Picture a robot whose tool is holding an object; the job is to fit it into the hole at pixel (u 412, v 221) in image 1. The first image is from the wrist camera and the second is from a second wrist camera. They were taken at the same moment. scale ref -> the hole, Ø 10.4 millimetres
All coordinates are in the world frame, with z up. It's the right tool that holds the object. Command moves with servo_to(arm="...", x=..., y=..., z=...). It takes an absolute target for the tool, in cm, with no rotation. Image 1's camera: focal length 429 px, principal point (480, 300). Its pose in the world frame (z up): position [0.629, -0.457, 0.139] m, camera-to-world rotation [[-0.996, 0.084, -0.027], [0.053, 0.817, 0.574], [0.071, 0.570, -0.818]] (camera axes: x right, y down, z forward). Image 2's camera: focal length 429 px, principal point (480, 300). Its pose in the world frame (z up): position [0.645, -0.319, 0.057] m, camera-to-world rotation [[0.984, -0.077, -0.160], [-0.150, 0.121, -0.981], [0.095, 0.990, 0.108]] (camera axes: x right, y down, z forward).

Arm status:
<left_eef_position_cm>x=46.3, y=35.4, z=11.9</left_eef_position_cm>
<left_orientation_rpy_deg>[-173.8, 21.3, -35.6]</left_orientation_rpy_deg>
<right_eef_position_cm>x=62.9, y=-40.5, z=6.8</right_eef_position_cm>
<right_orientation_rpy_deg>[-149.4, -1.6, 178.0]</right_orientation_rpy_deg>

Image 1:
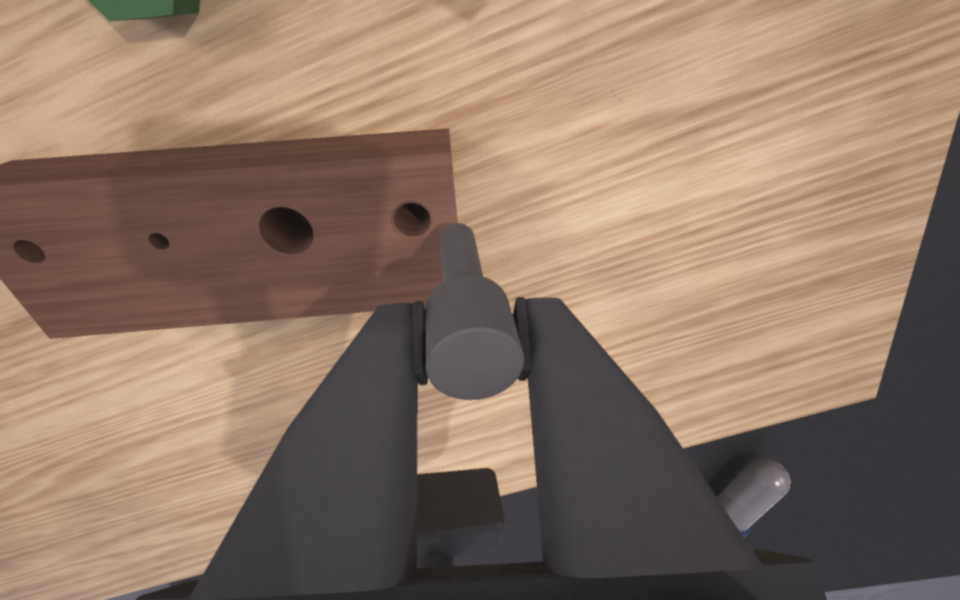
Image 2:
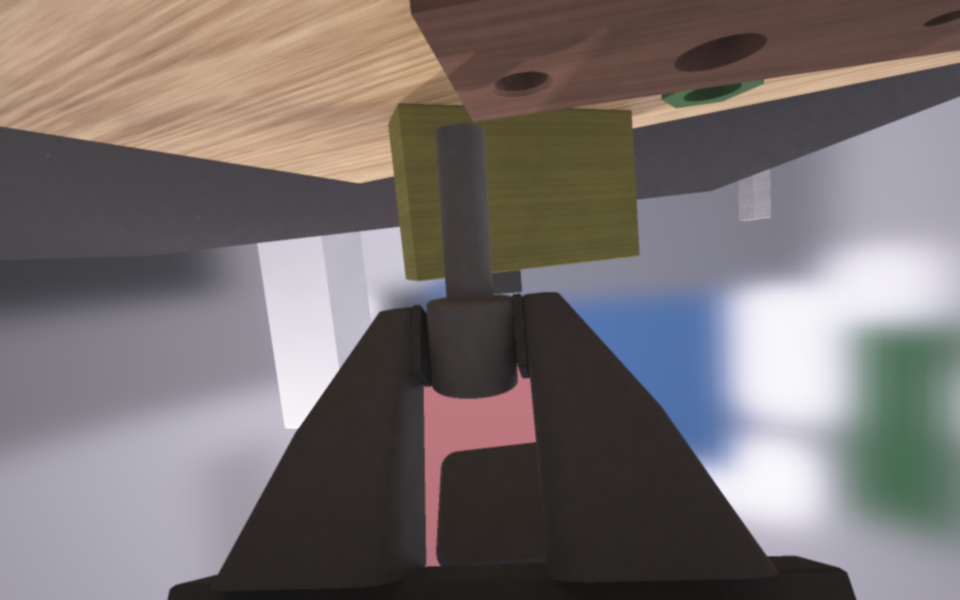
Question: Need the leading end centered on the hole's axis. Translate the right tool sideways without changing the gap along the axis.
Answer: servo_to(arm="right", x=64.1, y=-40.8, z=6.8)
